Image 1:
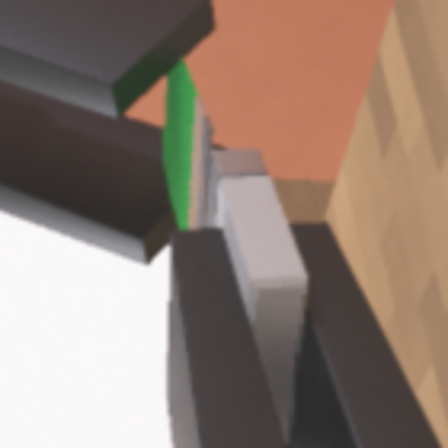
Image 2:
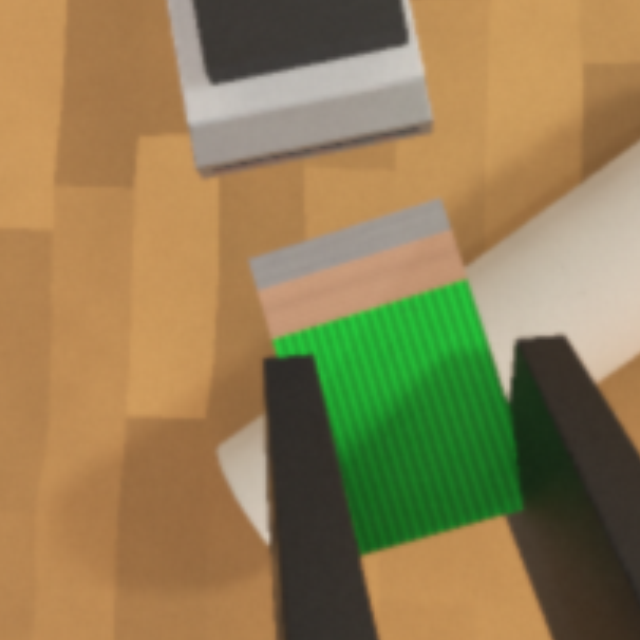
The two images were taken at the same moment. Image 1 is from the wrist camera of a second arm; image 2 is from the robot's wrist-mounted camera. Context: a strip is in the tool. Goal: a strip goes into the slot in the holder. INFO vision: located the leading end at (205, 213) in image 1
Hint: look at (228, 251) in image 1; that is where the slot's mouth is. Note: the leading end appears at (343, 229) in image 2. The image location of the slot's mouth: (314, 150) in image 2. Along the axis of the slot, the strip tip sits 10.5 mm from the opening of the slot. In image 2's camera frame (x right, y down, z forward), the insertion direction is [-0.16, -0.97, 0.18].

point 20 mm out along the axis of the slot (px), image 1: (202, 161)
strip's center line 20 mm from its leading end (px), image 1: (182, 146)
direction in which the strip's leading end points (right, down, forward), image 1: [0.04, 0.44, -0.90]
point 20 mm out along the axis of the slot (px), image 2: (344, 311)
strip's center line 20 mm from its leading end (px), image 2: (394, 391)
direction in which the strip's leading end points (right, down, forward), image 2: [-0.28, -0.94, 0.20]
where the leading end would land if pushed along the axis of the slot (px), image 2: (328, 145)
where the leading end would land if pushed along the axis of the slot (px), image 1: (219, 263)
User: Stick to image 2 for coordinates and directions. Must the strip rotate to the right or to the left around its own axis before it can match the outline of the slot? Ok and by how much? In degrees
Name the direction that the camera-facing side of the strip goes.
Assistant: 2 degrees right
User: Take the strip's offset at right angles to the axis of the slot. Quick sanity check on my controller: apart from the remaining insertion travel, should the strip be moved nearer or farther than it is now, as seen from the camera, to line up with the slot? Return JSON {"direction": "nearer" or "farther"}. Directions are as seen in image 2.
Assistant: {"direction": "farther"}
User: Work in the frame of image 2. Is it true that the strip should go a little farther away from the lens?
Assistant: Yes
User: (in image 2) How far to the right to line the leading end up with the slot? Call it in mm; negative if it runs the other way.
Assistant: -1.7
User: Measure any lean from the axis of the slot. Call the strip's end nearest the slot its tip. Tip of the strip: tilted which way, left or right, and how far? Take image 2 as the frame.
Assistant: 7° to the left
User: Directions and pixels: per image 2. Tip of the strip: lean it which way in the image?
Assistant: Right
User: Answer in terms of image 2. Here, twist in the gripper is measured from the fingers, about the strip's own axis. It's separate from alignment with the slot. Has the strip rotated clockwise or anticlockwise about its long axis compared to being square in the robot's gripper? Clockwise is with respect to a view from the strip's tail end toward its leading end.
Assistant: anticlockwise
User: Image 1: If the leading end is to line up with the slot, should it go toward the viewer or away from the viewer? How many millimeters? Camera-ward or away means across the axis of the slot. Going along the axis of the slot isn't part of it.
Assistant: 1.4 mm toward
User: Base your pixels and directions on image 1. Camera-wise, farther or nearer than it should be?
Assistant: Farther
